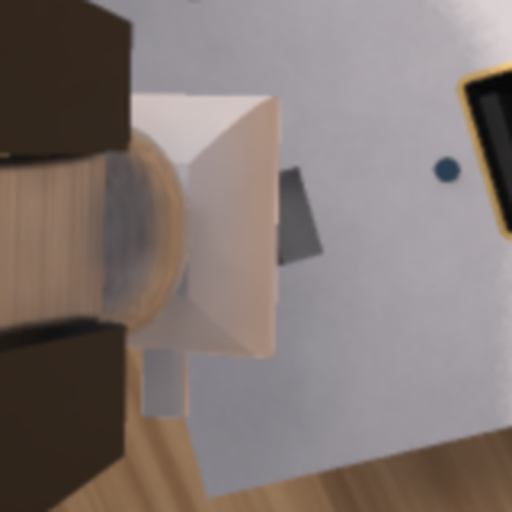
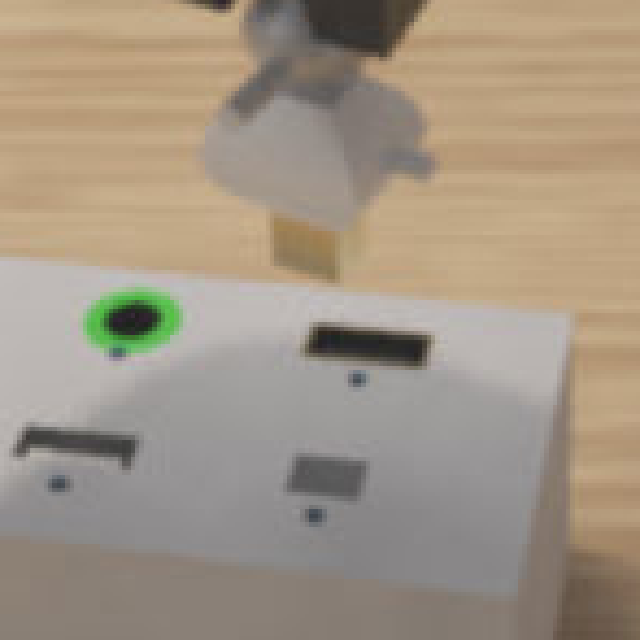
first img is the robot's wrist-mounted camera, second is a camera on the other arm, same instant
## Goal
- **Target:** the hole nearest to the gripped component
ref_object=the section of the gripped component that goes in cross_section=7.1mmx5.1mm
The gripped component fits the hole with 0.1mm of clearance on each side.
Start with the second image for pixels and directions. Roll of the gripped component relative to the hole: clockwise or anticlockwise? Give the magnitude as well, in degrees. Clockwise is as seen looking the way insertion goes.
Clockwise, 18 degrees
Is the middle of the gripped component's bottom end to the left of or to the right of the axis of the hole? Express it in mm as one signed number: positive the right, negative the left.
+0.8
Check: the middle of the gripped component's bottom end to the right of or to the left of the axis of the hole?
Right
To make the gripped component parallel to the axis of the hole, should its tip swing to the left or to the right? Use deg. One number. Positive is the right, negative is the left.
0
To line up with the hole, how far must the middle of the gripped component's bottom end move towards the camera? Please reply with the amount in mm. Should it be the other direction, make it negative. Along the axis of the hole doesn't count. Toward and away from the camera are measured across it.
+3.4
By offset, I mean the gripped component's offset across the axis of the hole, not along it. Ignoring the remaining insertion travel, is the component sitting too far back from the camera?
Yes.
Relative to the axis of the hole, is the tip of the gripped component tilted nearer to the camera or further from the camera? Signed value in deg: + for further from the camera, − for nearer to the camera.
0
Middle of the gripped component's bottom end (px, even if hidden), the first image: (234, 214)
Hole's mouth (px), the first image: (280, 218)
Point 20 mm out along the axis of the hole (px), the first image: (207, 227)
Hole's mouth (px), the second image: (327, 476)
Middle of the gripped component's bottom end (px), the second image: (320, 260)
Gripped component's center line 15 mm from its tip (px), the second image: (312, 128)
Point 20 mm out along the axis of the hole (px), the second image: (316, 319)
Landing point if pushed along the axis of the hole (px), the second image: (333, 452)
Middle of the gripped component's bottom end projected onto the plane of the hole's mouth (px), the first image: (319, 205)
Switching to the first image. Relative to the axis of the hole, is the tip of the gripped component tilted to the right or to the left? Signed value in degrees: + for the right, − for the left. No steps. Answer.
0
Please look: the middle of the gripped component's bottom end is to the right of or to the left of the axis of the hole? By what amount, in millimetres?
Right, 3.3 mm
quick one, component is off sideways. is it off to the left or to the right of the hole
to the right
